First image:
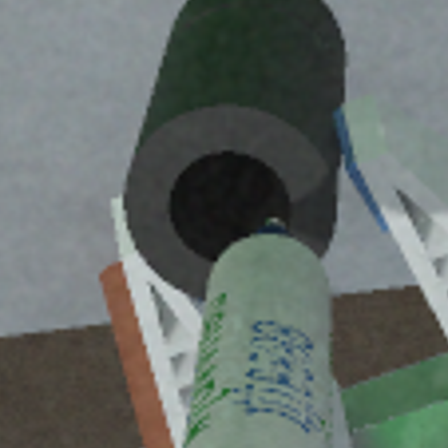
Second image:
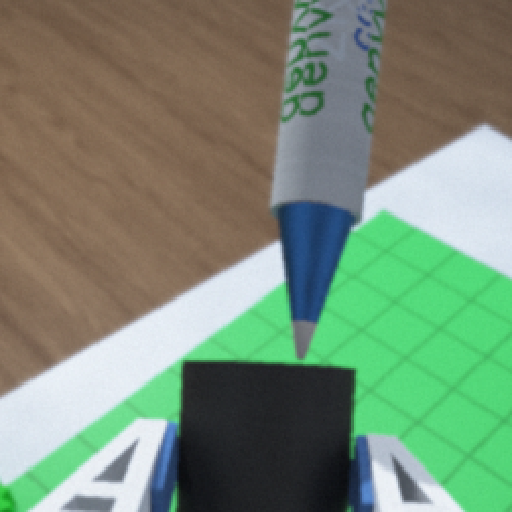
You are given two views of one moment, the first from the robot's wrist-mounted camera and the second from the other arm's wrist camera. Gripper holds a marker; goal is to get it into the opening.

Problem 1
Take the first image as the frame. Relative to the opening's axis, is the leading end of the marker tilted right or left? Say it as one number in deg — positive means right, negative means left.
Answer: -1
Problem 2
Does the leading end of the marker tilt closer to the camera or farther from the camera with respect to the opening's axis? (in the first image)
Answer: Farther
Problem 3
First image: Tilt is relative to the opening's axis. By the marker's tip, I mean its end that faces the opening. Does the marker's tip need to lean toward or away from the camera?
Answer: It needs to lean toward the camera.
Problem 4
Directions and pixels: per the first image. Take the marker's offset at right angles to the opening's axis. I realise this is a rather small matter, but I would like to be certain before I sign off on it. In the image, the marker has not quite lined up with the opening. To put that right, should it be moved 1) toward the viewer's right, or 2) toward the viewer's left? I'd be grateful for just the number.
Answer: 2
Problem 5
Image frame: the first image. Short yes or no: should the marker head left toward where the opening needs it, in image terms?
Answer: Yes
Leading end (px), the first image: (274, 223)
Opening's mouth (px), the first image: (229, 209)
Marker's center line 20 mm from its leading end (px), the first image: (268, 295)
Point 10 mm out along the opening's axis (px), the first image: (222, 251)
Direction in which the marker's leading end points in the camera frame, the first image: [0.05, -0.55, 0.83]
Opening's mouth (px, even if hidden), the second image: (268, 365)
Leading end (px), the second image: (300, 359)
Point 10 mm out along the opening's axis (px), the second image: (272, 292)
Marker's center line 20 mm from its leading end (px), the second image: (316, 211)
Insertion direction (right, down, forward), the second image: [-0.05, 1.00, 0.04]
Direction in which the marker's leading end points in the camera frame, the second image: [-0.11, 0.99, -0.03]
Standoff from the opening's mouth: 0.9 mm
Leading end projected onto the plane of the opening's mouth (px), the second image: (299, 366)
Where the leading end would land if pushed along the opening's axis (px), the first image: (274, 219)
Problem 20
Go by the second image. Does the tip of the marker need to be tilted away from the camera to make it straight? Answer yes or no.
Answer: yes
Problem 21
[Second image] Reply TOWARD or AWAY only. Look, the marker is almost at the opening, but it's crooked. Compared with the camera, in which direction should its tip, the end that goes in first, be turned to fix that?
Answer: AWAY
